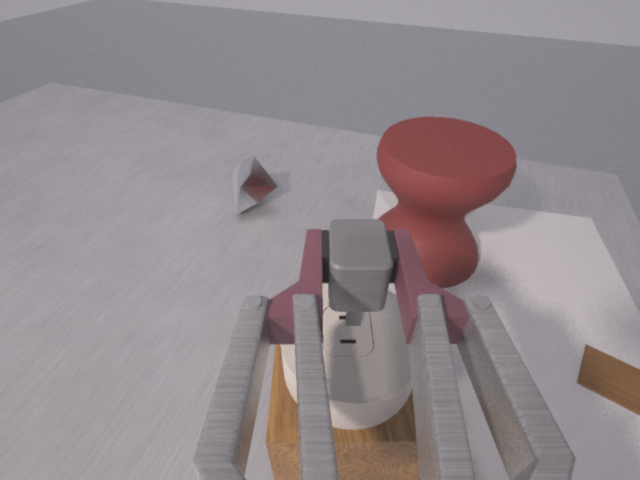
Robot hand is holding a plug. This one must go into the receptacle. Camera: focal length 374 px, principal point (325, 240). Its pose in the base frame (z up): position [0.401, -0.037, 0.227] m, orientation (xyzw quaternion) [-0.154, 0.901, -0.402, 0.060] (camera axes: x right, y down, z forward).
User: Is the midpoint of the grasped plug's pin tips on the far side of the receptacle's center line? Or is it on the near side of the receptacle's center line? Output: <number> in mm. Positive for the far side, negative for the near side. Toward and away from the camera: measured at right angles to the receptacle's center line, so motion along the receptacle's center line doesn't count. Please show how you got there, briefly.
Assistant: Tip at (351, 312), receptacle at (347, 329)
Gap along the axis ≈ 11.4 mm
Pushed straight in, it lands at (350, 328)
Its miss has a component of 1.3 px to the far side
Scale that way ≈ 1.88 px/mm
Offset = 1.3 / 1.88 = 0.7 mm
Final answer: 0.7
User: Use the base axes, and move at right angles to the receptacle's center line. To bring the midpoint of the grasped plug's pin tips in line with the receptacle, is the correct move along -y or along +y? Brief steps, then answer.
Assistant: Move right ≈ -1.2 mm, along [-0.98, -0.20, 0.00]
Move to the far side ≈ -0.7 mm, along [0.20, -0.98, 0.00]
y: -1.2 × -0.2 + -0.7 × -0.98 = 0.9 mm
Final answer: +y
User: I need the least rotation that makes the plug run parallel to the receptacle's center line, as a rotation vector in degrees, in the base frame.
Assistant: [0, 0, 0]
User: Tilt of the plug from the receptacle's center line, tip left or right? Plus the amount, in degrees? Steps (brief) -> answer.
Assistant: Tip at (351, 312)
30 mm back along its center line: (357, 263)
If it were straight, that would be at (357, 263)
The difference has a component of 0.1 px right
At about 2.7 px/mm, that's 0.1 / 2.7 = 0.0 mm
Its tail end leans asin(0.0 / 30) = 0° that way
Final answer: 0°
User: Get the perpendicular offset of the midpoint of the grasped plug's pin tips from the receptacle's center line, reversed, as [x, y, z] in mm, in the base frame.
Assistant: [1.1, 0.9, 0.0]
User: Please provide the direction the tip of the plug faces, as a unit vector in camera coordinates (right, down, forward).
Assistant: [-0.02, 0.74, 0.67]
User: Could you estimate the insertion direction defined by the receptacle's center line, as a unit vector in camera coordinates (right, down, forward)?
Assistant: [-0.02, 0.74, 0.67]
